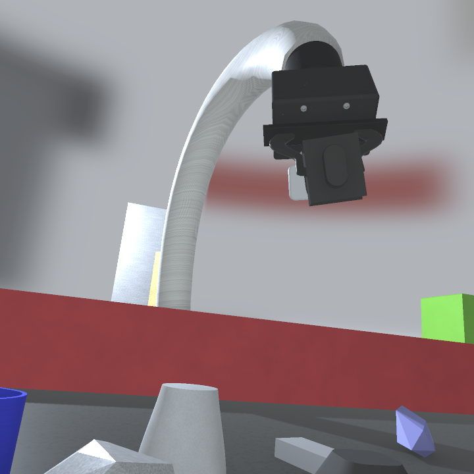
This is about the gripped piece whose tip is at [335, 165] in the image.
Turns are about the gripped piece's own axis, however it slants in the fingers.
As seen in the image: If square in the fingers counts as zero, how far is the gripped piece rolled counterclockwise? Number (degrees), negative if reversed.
6
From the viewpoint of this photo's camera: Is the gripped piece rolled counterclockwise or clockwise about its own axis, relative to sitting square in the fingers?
counterclockwise
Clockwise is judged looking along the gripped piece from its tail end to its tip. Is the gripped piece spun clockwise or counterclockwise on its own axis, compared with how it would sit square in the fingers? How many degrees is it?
6° clockwise
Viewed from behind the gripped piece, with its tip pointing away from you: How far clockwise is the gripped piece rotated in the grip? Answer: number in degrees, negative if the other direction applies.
6
